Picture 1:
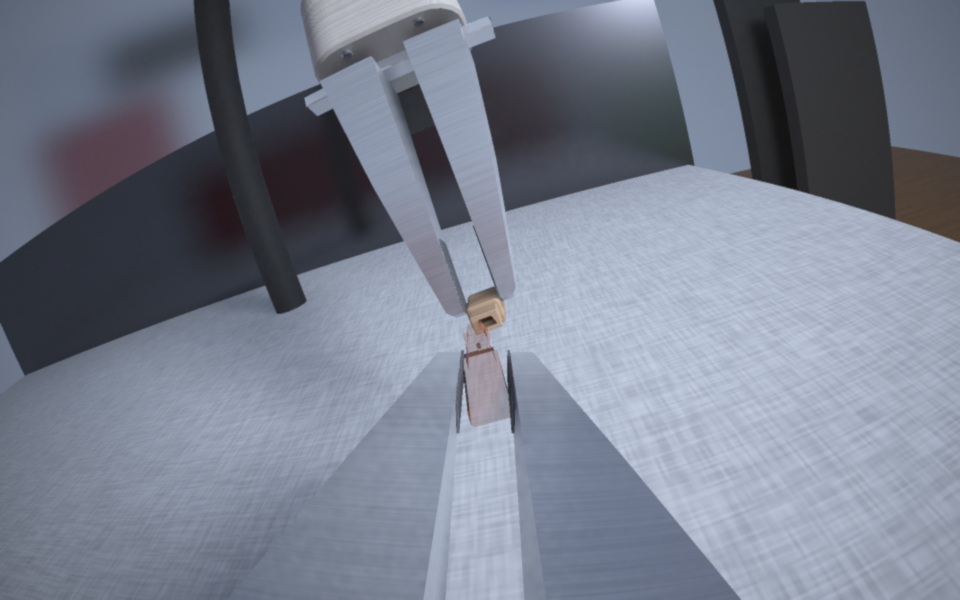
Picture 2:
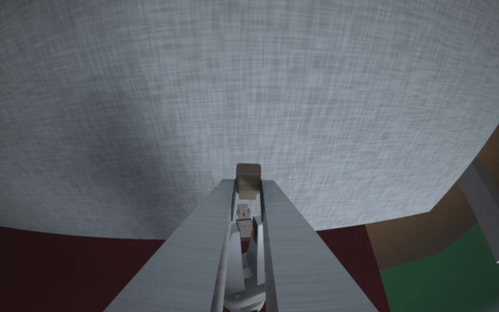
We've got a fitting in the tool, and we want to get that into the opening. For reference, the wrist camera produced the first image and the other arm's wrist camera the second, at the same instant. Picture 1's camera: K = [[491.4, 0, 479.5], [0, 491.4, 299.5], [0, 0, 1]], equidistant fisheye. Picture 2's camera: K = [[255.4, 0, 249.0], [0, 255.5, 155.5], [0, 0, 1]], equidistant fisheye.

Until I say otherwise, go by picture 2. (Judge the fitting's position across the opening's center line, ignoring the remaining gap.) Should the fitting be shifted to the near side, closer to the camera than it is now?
No
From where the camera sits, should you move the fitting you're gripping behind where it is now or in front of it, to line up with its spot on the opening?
Behind
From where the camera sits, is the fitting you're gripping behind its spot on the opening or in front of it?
In front
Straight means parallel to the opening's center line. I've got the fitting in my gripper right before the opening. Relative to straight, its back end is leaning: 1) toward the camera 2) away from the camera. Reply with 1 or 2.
2
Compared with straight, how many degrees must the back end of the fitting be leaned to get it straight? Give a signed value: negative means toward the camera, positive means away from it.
-4°
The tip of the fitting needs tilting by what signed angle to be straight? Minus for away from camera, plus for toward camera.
-4°
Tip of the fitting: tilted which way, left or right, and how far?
4° to the left
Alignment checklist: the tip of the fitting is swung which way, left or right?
left
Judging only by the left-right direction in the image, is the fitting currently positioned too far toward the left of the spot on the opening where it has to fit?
Yes
